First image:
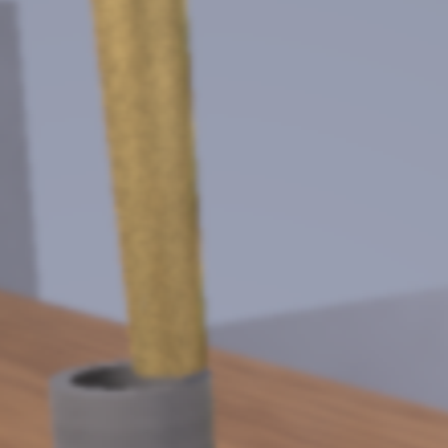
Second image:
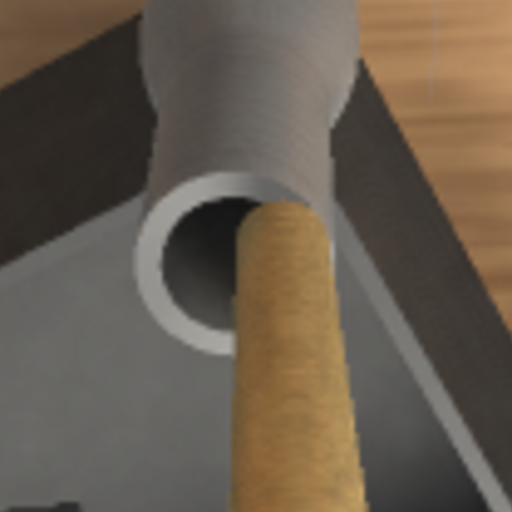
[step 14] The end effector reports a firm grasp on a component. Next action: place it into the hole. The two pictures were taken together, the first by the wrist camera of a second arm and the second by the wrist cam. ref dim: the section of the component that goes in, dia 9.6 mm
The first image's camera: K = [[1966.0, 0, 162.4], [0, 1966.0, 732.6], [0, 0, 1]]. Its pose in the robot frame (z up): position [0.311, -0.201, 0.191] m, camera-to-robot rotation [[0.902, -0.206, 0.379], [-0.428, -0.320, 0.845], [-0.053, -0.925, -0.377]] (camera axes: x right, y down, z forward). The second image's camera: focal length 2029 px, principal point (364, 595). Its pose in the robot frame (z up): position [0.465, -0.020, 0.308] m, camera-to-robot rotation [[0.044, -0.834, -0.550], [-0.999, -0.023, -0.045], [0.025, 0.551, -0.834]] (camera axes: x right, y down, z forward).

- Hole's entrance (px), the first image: (129, 376)
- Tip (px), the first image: (170, 367)
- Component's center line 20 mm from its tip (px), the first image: (153, 166)
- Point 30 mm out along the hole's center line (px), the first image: (111, 72)
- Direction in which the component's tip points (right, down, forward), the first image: [0.09, 0.90, 0.43]
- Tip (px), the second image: (282, 242)
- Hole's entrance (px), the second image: (234, 266)
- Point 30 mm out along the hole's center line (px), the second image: (223, 437)
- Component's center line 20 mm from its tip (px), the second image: (289, 362)
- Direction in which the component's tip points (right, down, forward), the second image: [-0.06, -0.60, 0.80]
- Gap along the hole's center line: 1.3 mm
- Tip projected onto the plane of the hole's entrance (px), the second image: (282, 236)
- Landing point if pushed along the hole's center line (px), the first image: (171, 379)
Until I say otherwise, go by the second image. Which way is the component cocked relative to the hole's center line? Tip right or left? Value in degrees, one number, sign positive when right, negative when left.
-2
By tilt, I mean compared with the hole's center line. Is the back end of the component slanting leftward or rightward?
It slants rightward.
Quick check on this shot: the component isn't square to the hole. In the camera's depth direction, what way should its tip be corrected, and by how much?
Away from the camera, 3°
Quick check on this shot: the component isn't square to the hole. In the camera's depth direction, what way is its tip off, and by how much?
Toward the camera, 3°
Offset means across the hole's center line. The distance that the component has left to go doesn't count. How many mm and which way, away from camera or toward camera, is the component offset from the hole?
3.0 mm toward the camera.
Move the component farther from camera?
Yes
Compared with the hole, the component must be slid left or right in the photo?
Left
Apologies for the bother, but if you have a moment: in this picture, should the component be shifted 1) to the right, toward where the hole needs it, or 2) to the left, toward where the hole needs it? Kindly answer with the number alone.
2
